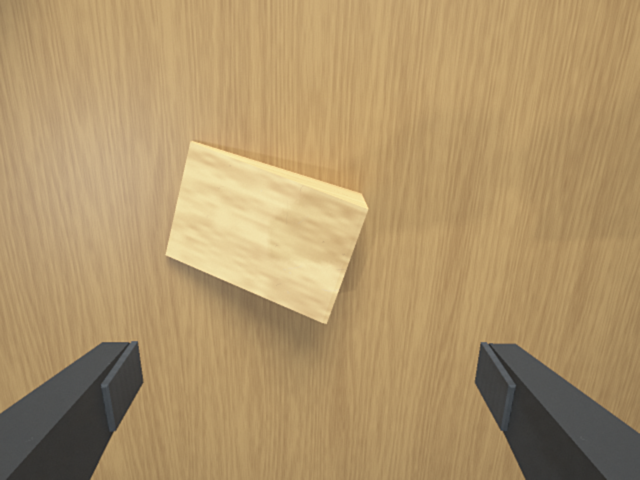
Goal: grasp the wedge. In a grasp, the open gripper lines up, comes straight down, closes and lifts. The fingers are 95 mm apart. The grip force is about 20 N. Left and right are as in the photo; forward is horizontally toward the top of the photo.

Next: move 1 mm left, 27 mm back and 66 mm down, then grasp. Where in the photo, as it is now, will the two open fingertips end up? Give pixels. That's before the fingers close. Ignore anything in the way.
[201, 326] and [415, 326]

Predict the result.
A finger catches its edge, and pushes it aside.

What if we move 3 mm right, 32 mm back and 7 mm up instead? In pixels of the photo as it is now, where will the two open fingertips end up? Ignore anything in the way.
[156, 467] and [480, 466]

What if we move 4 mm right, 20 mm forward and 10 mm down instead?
[158, 279] and [485, 281]

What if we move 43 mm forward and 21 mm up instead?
[76, 241] and [535, 244]

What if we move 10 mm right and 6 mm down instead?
[184, 348] and [503, 349]
